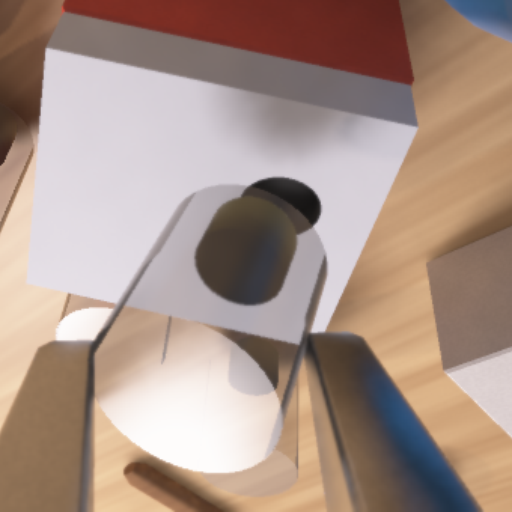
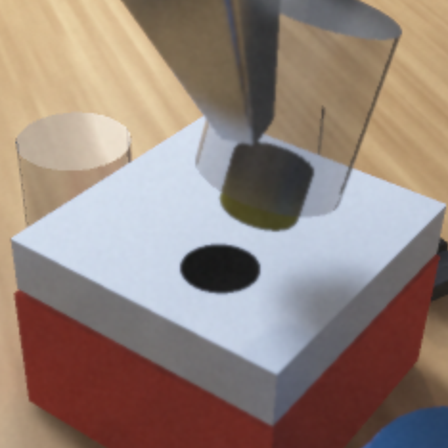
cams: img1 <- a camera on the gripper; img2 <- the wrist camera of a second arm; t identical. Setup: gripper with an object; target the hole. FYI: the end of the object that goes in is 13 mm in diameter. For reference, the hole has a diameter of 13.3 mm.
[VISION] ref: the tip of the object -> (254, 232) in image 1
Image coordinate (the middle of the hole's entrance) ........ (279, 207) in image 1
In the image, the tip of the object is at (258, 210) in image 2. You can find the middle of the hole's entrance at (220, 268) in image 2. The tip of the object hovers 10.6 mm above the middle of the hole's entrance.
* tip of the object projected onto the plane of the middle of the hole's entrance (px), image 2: (255, 263)
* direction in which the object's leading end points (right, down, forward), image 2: [-0.26, 0.83, 0.50]
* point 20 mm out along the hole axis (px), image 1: (276, 304)
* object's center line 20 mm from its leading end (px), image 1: (215, 319)
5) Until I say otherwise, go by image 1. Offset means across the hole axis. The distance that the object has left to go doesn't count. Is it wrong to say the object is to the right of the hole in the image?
Yes
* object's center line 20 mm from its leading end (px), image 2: (294, 94)
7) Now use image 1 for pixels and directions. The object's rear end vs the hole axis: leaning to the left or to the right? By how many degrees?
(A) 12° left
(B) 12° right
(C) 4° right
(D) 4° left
A
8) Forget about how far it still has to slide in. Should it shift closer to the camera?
No
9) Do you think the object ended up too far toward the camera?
Yes
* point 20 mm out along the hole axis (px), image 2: (223, 163)
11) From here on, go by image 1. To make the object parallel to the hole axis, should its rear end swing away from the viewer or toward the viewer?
away
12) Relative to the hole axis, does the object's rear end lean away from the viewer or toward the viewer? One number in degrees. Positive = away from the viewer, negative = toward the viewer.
-9
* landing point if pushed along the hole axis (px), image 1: (258, 184)
